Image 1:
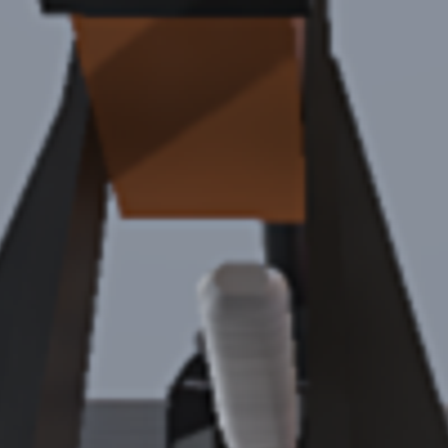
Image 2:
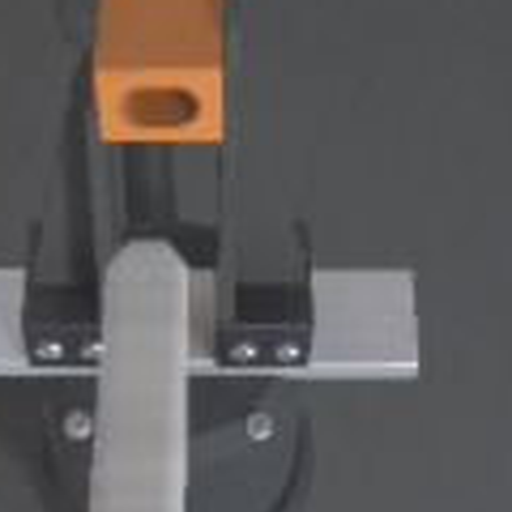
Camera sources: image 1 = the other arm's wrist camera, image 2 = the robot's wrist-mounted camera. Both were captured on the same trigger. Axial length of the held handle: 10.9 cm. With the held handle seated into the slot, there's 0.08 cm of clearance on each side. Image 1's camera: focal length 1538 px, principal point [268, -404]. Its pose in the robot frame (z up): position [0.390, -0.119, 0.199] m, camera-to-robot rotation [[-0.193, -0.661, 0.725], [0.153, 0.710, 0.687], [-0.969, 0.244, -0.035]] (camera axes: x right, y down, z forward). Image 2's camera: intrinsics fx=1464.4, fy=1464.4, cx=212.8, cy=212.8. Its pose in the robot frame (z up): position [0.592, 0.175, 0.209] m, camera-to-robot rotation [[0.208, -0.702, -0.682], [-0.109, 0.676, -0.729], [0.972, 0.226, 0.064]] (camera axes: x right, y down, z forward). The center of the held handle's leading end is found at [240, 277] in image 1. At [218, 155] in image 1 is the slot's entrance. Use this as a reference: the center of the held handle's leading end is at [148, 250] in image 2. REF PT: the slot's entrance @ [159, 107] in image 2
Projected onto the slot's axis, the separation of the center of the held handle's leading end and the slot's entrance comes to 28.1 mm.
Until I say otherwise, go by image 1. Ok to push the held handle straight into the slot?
Yes. It's lined up and straight, so slide it straight in.
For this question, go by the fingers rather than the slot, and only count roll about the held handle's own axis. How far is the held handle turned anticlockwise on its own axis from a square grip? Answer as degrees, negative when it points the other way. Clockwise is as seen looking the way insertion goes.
0.0
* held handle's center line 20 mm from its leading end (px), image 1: [250, 350]
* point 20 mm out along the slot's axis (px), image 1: [231, 248]
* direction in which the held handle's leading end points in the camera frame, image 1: [-0.04, -0.73, -0.68]
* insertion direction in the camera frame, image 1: [-0.05, -0.73, -0.68]
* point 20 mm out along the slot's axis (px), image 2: [154, 207]
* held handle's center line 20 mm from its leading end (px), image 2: [142, 374]
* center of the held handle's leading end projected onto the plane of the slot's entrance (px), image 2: [155, 105]
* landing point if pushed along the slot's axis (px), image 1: [222, 150]
